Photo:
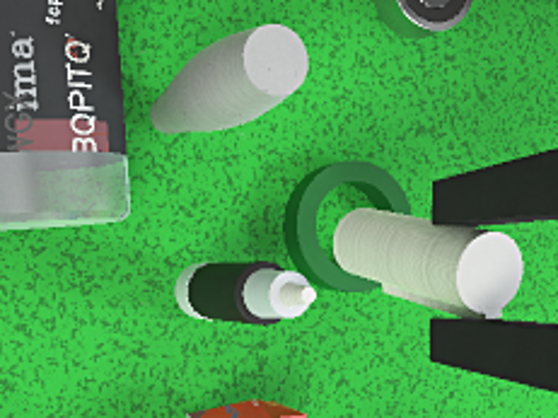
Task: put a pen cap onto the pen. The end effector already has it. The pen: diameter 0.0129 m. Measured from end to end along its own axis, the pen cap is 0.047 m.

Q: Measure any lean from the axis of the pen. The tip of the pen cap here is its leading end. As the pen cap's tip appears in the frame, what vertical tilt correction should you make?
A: Tip tilted down
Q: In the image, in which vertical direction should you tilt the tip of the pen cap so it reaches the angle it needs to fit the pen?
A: Down
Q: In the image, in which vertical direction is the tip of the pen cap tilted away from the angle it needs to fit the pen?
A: Up
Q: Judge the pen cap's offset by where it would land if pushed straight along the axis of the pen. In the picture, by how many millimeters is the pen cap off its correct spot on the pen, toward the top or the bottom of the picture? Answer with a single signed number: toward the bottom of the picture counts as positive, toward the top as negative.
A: -12.8 mm
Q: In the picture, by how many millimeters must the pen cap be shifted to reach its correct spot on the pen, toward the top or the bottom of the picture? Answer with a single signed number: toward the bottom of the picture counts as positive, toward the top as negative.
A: +12.8 mm
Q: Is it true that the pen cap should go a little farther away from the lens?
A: No
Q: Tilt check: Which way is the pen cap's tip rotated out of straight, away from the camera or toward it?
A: The tip is rotated 3° toward the camera.
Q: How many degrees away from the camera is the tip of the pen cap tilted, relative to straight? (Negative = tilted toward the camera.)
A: -3°
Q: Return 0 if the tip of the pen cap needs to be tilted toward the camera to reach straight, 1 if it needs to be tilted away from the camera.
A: 1
